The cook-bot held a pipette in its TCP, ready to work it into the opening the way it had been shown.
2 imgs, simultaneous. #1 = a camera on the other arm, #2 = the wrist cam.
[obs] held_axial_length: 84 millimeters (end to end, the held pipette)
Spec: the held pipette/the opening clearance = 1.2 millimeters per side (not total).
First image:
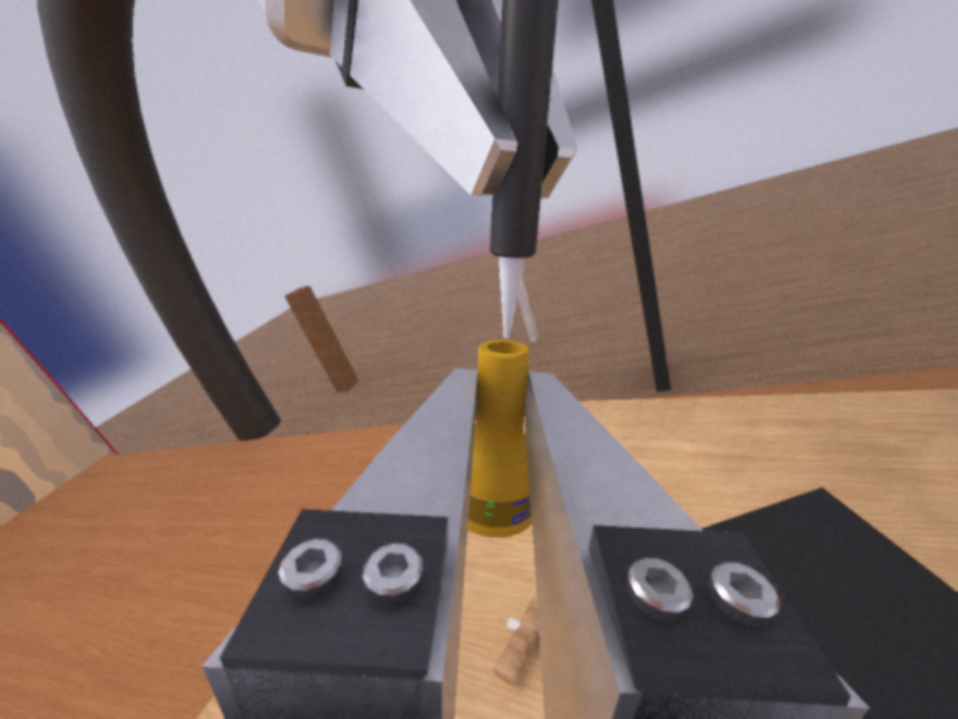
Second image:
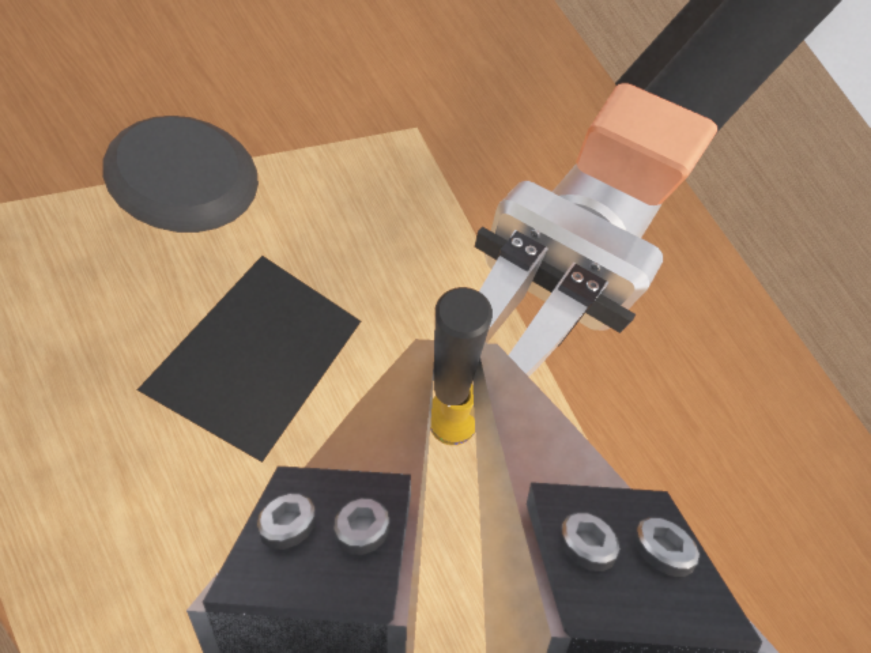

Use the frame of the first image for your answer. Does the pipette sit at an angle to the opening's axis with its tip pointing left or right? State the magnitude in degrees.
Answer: 0 degrees
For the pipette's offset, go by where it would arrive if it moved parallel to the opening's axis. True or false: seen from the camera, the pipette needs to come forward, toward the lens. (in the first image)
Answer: True
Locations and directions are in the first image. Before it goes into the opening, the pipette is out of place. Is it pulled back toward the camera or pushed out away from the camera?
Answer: Pushed out
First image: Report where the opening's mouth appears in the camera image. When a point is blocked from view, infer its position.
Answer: [504, 347]
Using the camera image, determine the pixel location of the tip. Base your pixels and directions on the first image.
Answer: [506, 337]
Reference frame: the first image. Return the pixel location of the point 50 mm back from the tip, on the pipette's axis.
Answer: [520, 145]
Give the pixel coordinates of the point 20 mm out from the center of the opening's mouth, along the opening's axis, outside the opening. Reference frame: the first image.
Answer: [509, 274]
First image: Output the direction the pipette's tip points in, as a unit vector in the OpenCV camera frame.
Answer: [-0.04, 0.93, 0.35]
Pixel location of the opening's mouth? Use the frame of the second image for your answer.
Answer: [459, 394]
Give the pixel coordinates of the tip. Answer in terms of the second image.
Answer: [449, 404]
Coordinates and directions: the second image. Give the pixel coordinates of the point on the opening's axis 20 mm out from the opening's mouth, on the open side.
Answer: [463, 379]
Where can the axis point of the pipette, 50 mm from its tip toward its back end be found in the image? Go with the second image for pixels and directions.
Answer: [455, 363]
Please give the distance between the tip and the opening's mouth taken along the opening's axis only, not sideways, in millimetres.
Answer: 0.7 mm
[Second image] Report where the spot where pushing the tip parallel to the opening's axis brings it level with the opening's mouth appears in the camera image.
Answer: [449, 404]
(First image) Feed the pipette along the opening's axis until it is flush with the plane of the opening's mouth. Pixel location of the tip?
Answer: [506, 340]
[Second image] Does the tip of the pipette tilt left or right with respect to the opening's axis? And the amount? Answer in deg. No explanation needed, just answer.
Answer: 0 degrees
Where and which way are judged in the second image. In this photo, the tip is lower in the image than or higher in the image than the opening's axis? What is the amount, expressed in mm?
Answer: Lower, 4.7 mm
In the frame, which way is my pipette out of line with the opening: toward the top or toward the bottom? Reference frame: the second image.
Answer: bottom
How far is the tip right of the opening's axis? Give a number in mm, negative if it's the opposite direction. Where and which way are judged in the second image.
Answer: -4.4
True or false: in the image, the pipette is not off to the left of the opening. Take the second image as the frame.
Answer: False
